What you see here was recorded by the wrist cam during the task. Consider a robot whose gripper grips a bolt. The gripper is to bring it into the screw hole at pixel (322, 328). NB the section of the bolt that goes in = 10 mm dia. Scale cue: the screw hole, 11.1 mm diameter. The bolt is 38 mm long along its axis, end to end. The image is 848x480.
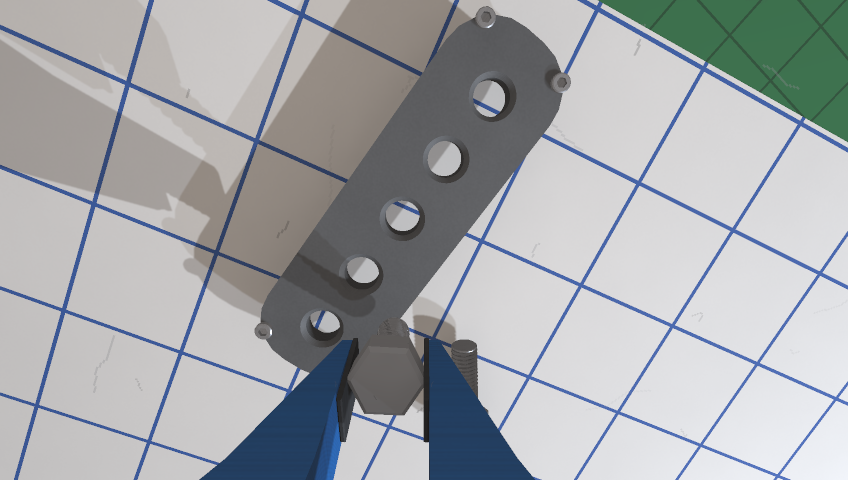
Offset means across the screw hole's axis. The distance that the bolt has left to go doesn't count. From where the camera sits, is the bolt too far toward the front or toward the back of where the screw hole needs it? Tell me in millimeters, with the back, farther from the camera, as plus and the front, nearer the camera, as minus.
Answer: -8.2 mm
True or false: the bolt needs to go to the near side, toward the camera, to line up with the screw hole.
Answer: False
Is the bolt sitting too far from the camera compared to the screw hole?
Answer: No
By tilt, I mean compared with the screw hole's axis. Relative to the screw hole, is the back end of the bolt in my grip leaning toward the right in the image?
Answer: No
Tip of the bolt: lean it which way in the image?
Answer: Left
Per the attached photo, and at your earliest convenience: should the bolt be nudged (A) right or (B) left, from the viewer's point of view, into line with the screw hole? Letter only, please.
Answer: B
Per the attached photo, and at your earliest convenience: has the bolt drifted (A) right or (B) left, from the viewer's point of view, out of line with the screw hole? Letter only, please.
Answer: A
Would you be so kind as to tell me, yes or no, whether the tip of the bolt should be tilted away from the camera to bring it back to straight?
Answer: No
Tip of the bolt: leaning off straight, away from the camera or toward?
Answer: Away
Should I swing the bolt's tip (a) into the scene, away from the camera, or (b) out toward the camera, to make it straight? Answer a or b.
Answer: b
